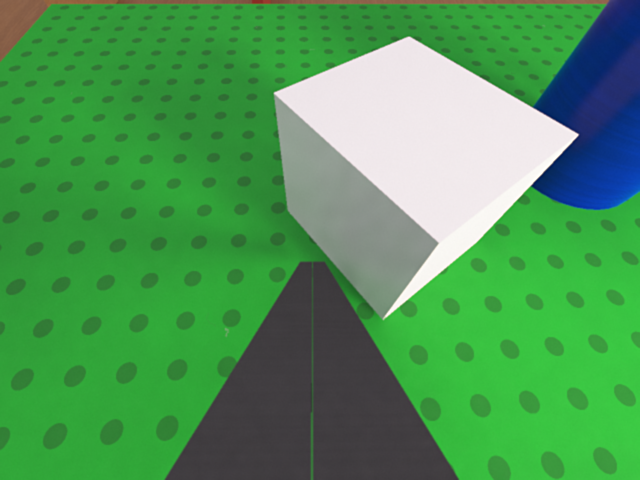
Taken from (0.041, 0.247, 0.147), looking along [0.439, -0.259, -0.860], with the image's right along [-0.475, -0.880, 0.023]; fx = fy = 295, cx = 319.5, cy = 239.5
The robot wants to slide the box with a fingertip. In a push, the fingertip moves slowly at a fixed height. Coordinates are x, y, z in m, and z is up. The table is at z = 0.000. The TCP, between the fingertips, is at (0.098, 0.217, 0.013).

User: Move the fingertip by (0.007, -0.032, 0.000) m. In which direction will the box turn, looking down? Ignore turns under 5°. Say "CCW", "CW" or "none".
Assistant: none
